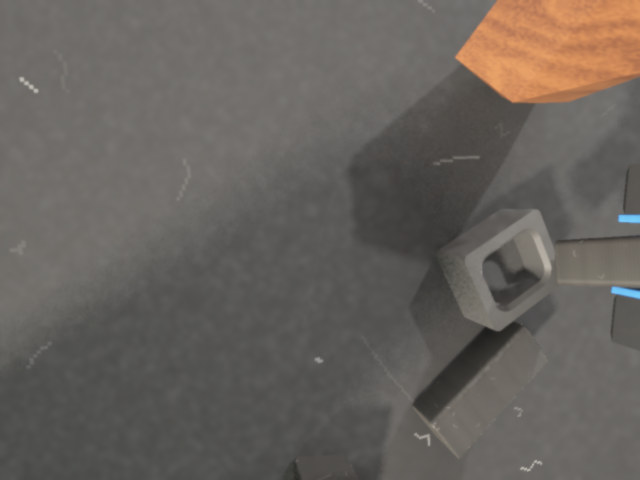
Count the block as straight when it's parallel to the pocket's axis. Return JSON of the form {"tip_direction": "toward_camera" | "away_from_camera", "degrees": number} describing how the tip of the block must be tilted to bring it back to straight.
{"tip_direction": "away_from_camera", "degrees": 12.0}
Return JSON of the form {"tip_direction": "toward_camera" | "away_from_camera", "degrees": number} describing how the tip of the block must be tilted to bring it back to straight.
{"tip_direction": "away_from_camera", "degrees": 12.0}
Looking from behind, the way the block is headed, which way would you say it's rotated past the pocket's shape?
Clockwise.
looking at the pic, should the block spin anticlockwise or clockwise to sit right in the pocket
anticlockwise
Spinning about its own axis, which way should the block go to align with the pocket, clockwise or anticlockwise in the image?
It should go anticlockwise.
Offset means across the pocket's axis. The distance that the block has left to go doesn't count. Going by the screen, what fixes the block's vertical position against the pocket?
Bring it lower
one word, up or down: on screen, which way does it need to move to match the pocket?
down
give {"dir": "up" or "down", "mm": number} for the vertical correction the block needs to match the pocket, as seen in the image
{"dir": "down", "mm": 5}
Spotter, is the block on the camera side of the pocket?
No
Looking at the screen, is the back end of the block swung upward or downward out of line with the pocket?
upward
